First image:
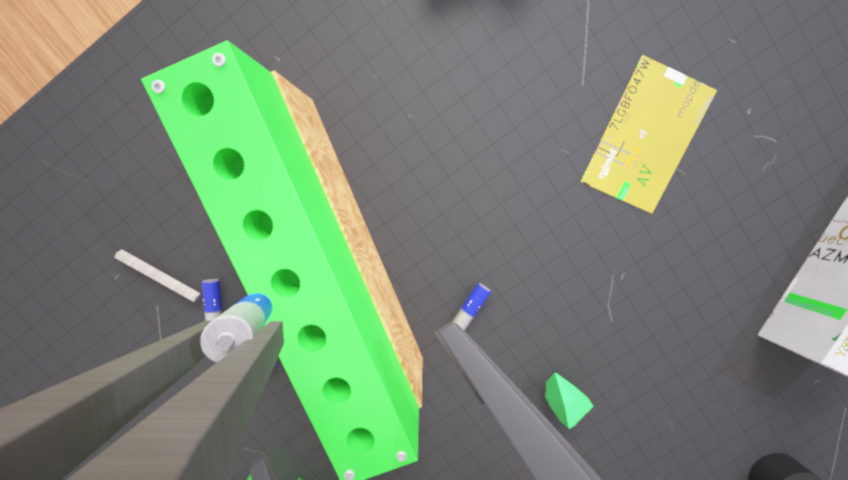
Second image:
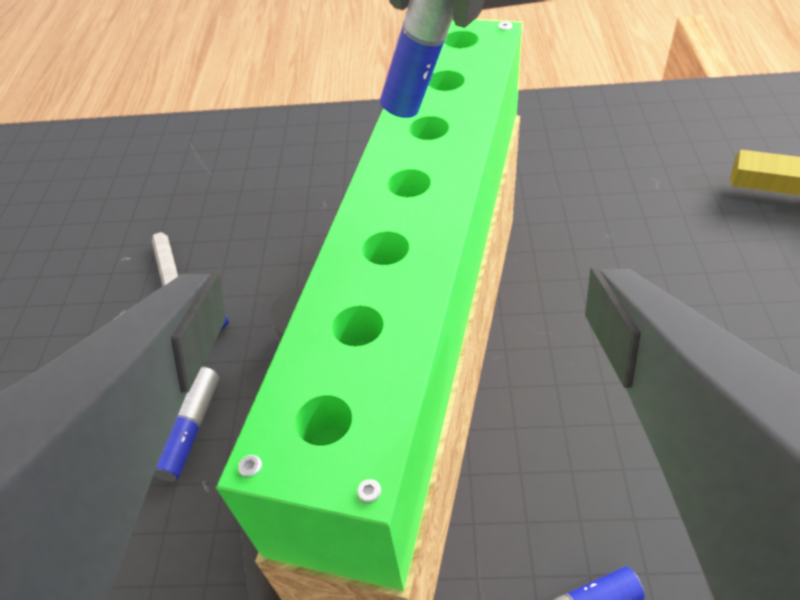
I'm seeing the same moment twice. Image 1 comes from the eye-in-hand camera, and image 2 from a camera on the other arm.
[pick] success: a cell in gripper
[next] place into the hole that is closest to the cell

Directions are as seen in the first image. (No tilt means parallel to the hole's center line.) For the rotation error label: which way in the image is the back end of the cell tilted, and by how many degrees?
Right, 17°
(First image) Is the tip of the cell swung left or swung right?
It's swung left.
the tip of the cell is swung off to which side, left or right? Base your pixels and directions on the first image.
left
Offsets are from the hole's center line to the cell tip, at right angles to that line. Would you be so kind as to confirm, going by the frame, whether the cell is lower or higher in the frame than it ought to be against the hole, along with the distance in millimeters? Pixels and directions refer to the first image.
Lower, 1.5 mm
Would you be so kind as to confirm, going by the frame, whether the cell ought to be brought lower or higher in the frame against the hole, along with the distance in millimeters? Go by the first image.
Higher, 1.5 mm
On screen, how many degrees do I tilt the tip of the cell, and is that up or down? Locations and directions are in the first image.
10°, up
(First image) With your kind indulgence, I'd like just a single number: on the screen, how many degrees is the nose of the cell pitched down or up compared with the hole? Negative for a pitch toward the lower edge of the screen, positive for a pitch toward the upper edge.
-10°
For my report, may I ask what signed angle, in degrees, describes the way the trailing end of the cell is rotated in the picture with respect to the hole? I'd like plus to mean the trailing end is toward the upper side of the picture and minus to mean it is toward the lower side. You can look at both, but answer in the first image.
+10°
